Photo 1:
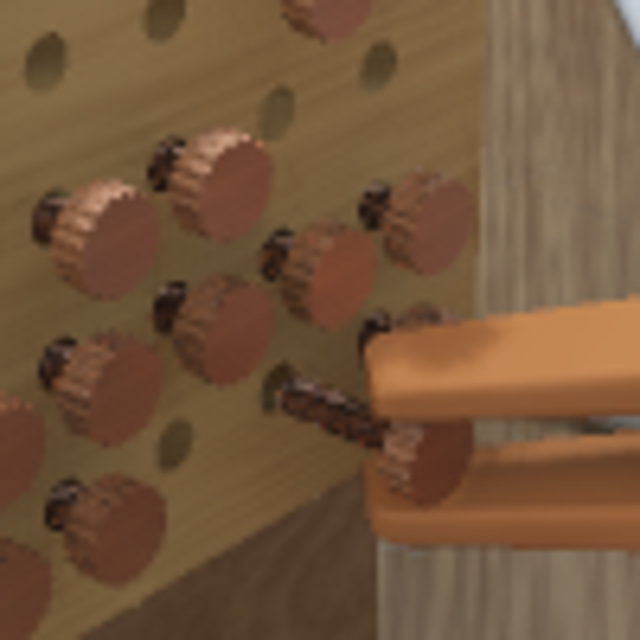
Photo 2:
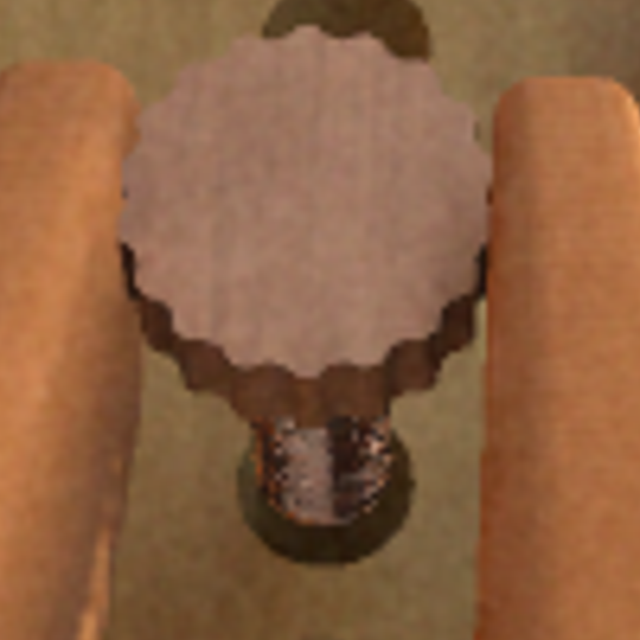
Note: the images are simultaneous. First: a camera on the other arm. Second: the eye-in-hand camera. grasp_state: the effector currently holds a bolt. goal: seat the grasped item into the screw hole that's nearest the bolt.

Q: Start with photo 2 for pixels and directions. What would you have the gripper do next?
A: It's lined up and straight, so push it straight in.
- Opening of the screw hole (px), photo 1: [277, 388]
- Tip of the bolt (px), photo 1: [290, 393]
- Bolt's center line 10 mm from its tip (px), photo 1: [372, 428]
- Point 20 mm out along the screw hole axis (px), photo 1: [442, 459]
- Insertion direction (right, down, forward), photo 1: [-0.73, -0.32, 0.61]
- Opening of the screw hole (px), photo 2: [325, 483]
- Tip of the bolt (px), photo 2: [324, 465]
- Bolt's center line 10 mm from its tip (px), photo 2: [315, 330]
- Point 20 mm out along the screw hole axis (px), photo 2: [306, 195]
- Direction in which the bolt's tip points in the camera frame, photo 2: [-0.03, 0.37, 0.93]
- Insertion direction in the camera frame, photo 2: [-0.03, 0.37, 0.93]
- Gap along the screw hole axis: 1.6 mm
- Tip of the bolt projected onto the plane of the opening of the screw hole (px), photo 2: [325, 485]
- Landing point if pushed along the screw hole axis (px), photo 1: [278, 388]
